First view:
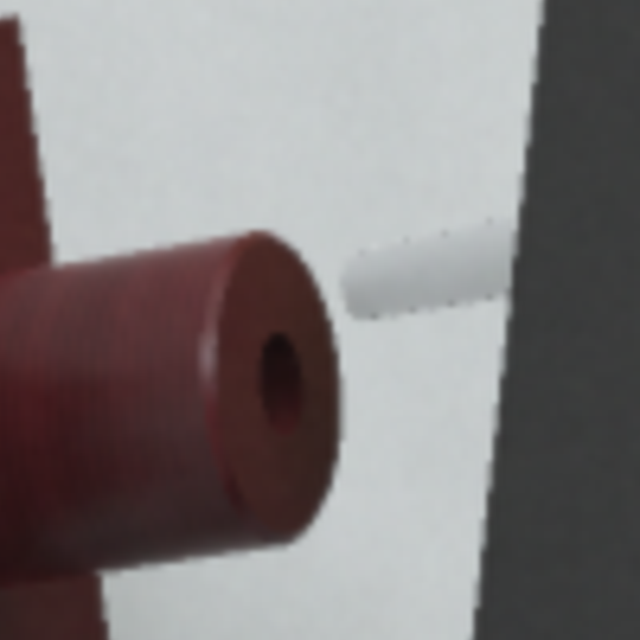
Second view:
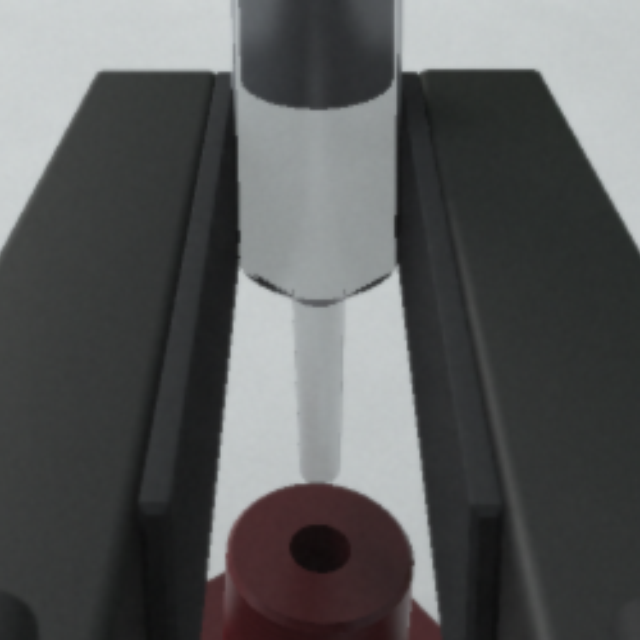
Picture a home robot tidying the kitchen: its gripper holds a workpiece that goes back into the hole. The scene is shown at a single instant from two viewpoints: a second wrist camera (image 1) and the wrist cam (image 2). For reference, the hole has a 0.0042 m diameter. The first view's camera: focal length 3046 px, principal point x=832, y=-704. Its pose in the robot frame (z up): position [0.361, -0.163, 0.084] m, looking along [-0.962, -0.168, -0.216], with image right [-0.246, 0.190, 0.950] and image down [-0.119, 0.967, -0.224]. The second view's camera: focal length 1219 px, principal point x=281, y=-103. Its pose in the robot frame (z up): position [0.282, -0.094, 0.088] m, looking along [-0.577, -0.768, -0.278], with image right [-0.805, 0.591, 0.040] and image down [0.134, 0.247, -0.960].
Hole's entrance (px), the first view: x=281, y=384
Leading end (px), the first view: x=356, y=287
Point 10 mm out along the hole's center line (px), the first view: x=501, y=348
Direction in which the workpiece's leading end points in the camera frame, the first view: [-0.93, 0.26, 0.25]
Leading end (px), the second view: x=319, y=469
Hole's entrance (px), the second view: x=320, y=548
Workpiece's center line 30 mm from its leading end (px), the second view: x=316, y=73
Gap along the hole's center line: 3.1 mm
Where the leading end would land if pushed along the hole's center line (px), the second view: x=317, y=505
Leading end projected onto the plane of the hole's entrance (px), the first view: x=291, y=298
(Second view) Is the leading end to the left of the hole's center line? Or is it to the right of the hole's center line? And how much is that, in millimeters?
Left, 0.4 mm
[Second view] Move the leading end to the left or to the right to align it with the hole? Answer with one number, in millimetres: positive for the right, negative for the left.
0.4
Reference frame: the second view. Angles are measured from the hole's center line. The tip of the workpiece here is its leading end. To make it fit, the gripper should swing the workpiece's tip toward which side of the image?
Left
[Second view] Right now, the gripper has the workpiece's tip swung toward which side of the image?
Right
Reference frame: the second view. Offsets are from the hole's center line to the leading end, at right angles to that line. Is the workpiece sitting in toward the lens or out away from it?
out
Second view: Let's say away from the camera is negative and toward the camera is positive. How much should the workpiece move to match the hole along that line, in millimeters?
+3.8 mm
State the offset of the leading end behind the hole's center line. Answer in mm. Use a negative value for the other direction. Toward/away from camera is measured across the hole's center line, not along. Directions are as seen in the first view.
1.8
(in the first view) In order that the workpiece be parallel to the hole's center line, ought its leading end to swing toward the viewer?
Yes
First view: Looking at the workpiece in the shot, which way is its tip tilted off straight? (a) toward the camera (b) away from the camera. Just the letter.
b
